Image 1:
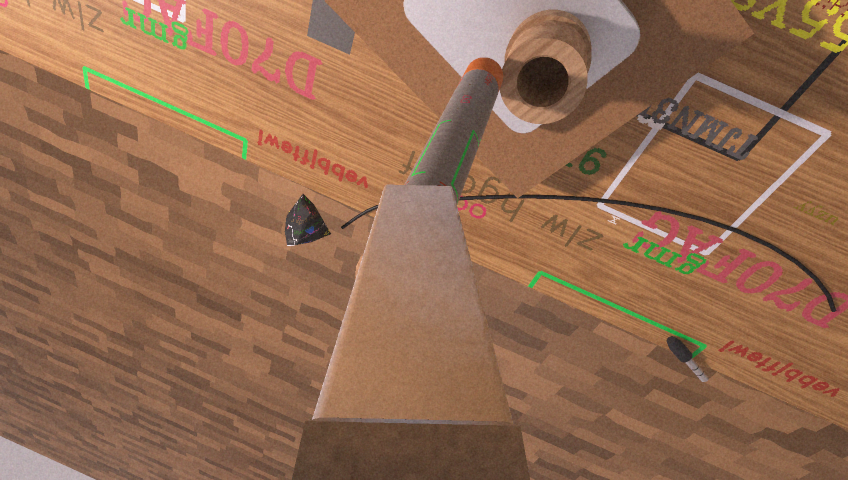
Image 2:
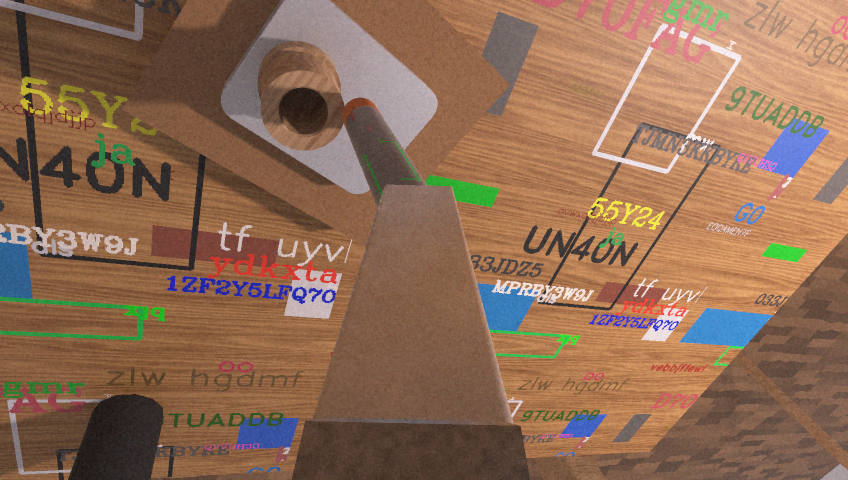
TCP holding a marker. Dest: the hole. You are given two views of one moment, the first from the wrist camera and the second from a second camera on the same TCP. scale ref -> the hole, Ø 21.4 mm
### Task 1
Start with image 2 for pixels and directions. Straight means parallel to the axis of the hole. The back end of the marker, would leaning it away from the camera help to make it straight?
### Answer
Yes
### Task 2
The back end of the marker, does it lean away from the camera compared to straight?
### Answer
No
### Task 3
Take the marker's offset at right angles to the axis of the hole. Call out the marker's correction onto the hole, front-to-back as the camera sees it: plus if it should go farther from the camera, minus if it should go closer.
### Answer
-6.3 mm
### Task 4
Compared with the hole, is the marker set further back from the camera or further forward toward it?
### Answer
Further back
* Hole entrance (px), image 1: (542, 83)
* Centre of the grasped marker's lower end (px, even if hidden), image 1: (484, 75)
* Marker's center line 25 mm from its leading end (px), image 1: (473, 100)
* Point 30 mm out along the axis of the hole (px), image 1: (536, 109)
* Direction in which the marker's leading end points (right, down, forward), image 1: [0.27, -0.63, 0.73]
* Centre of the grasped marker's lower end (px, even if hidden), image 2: (360, 115)
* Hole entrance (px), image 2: (303, 112)
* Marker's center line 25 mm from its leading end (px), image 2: (369, 132)
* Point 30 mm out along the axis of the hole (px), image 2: (308, 138)
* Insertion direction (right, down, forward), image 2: [-0.25, -0.56, 0.79]
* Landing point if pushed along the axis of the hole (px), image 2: (358, 112)
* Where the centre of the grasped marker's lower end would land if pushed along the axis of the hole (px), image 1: (485, 73)
